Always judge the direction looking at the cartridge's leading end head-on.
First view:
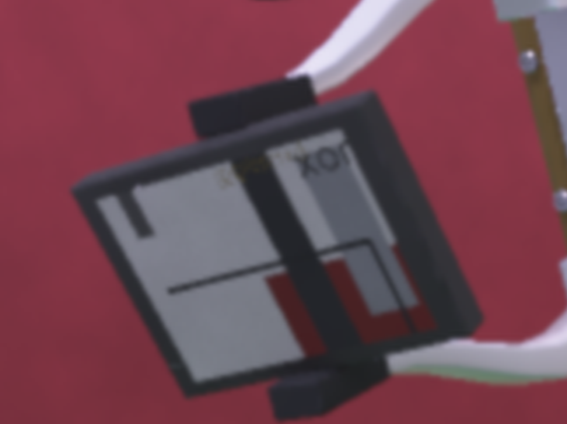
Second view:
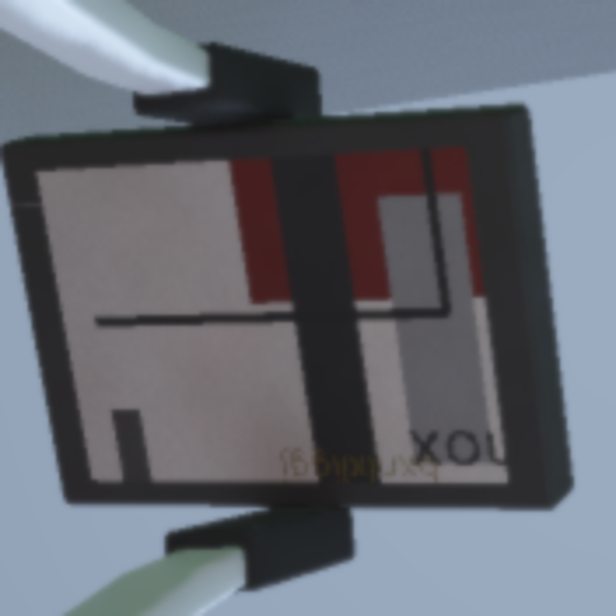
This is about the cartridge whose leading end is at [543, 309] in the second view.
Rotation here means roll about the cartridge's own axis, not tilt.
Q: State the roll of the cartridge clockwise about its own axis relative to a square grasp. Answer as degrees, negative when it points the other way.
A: -14
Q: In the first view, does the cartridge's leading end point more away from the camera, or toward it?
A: toward
